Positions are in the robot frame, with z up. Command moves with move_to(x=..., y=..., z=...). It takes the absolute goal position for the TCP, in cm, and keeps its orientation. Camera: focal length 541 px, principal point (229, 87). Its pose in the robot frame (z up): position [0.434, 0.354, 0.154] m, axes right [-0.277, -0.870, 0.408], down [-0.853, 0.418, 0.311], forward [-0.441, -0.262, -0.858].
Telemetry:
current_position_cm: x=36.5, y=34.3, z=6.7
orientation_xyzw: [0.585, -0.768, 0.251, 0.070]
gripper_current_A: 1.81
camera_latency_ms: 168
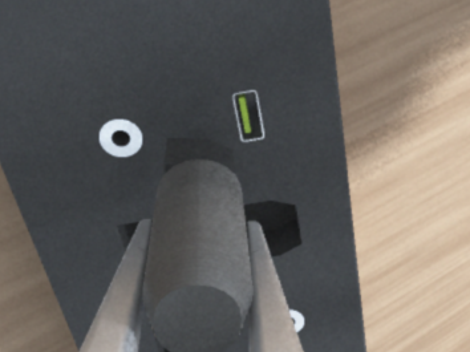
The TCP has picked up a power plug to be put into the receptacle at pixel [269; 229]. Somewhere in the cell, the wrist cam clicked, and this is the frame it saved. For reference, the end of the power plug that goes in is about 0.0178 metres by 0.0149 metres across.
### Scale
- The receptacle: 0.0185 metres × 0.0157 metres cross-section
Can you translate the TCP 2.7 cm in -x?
move_to(x=33.8, y=34.3, z=6.7)
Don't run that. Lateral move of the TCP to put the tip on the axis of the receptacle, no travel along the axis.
move_to(x=33.8, y=33.4, z=7.2)
